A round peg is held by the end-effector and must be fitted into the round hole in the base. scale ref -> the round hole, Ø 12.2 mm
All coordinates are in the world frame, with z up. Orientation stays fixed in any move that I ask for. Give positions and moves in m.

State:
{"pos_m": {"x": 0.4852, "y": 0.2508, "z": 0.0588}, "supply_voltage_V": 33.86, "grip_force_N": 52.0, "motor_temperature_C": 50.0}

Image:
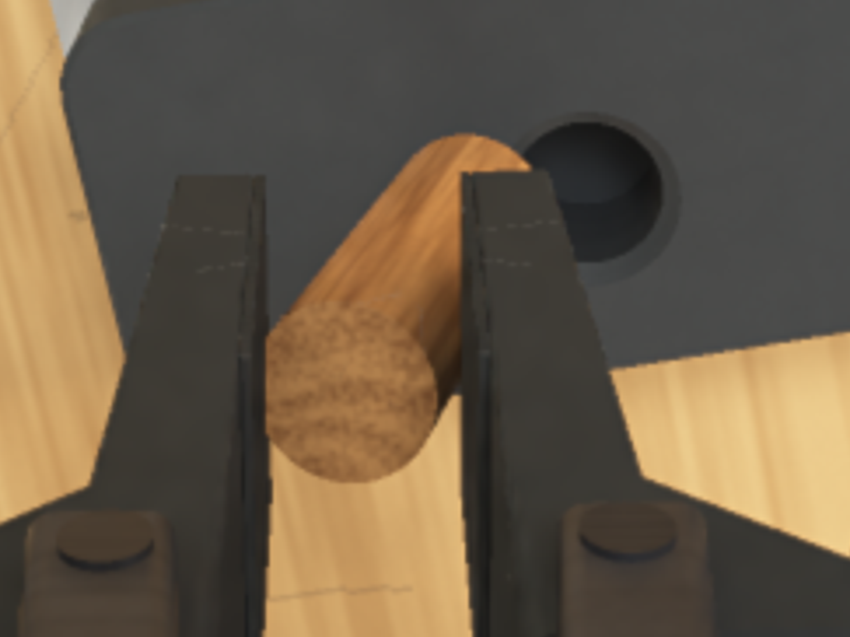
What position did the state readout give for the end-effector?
{"x": 0.4852, "y": 0.2508, "z": 0.0588}
